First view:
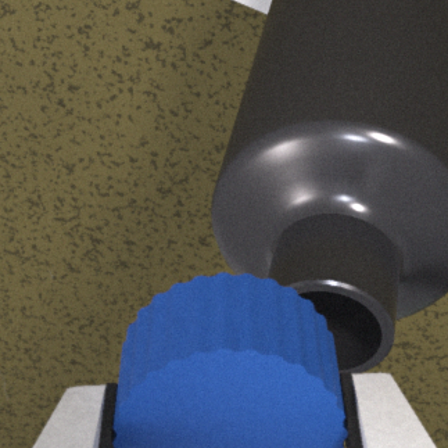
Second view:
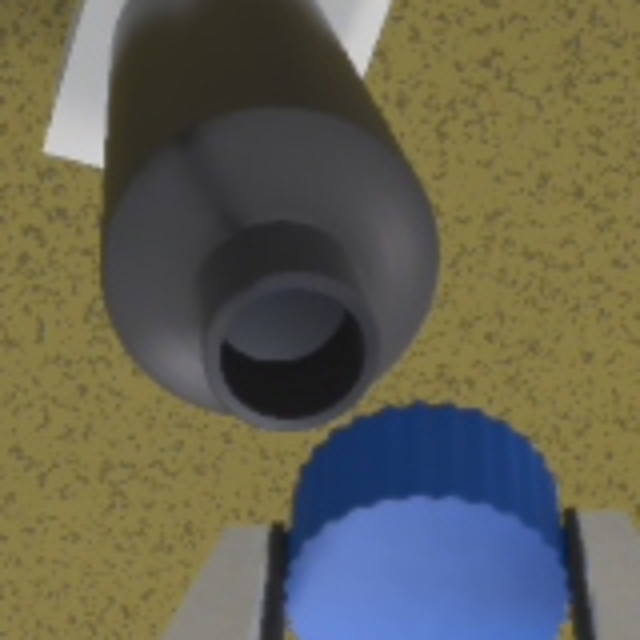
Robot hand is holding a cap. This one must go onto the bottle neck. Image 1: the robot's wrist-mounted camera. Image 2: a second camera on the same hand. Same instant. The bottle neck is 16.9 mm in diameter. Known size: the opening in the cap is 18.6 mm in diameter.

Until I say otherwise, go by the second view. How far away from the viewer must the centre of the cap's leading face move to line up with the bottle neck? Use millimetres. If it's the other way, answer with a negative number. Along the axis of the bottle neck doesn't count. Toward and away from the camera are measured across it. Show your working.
The second view: leading end at [424, 506], bottle neck at [293, 356]
The first view: leading end at [228, 359], bottle neck at [325, 332]
Let g be the gap along the axis, d the offset away from the second view's camera, and s the offset to the right in the second view
s ≈ 7.3 mm
In the second view it looks 15.7 mm out along the axis: 0.48 g + 0.88 d - 0.05 s = 15.7
In the first view it looks 4.6 mm out along the axis: 0.72 g - 0.67 d + 0.19 s = 4.6
Solving: g = 14.2 mm, d = 10.5 mm
So: -10.5
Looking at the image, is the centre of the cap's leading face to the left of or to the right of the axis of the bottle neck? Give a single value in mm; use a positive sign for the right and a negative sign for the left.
+7.3
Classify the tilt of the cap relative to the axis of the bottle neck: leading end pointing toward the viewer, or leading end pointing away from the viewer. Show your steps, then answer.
If it were straight, the cap would be seen about 36° from end-on
It's seen about 41° from end-on
Its back end leans 41 - 36 = 5° away from the viewer, so its leading end points toward the viewer
So: Toward
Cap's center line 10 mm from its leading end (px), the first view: [229, 424]
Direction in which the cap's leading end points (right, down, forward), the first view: [-0.01, -0.50, 0.86]
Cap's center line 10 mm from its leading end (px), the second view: [426, 585]
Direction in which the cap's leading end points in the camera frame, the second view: [-0.01, -0.50, 0.86]
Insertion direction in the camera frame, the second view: [-0.20, -0.39, 0.90]
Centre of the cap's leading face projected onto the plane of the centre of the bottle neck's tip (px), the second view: [395, 425]
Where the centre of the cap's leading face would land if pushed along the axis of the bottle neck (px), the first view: [249, 271]
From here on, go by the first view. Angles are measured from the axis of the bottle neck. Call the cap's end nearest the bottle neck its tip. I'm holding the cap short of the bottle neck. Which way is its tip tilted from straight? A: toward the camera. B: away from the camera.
B
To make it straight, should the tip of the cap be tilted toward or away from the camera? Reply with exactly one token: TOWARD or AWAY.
TOWARD
